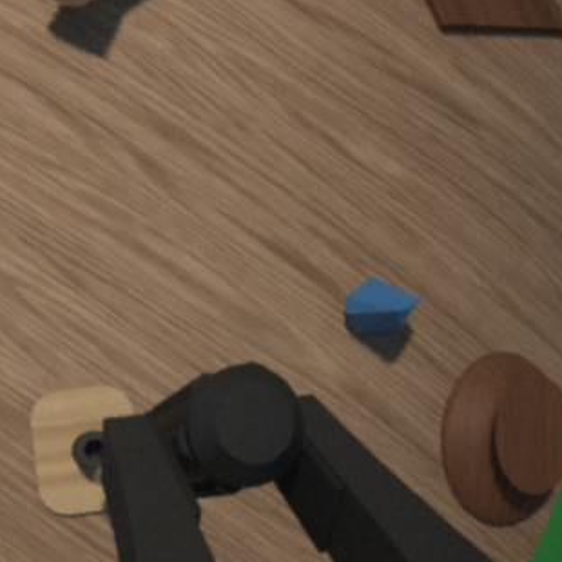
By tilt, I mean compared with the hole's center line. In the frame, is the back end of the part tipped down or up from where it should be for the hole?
up
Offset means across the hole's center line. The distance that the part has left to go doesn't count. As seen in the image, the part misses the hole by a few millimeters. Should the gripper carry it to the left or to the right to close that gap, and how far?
To the left, 1 mm
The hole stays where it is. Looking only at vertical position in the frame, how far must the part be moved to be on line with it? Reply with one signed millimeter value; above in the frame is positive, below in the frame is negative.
+9 mm
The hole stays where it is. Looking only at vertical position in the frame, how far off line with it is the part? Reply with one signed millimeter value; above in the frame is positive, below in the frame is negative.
-9 mm
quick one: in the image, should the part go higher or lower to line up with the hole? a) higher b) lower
a
